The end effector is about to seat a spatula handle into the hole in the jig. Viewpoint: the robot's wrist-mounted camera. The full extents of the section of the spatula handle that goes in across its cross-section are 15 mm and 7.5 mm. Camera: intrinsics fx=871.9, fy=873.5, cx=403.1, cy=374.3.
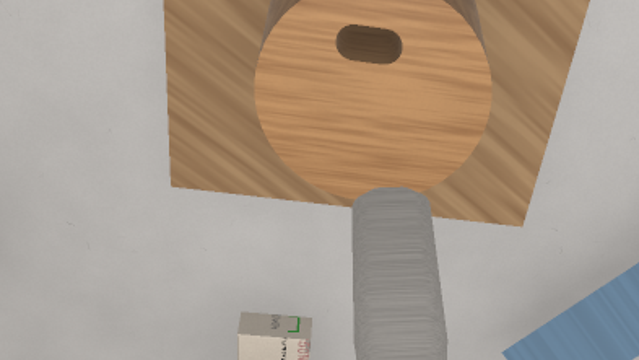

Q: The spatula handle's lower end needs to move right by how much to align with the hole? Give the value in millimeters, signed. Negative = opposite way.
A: -4.3

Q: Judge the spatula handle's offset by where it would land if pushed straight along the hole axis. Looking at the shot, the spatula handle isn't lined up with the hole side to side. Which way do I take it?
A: Left

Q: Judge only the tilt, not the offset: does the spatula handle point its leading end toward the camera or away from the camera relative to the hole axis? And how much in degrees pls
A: 0°

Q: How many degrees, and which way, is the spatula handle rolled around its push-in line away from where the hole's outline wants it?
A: 9° counterclockwise.

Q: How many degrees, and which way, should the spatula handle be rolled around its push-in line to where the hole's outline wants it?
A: 9° clockwise.

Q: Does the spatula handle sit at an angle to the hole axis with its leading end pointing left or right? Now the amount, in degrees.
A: Left, 2°

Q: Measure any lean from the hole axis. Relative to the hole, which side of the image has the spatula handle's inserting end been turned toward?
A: Left
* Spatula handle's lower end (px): (390, 197)
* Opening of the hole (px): (369, 44)
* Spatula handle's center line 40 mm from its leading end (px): (400, 336)
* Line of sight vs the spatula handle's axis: 33°
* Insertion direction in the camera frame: [-0.03, -0.70, 0.71]
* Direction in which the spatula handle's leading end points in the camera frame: [-0.05, -0.70, 0.71]
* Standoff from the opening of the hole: 66.8 mm
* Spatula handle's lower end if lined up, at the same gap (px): (368, 195)
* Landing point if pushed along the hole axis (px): (386, 46)
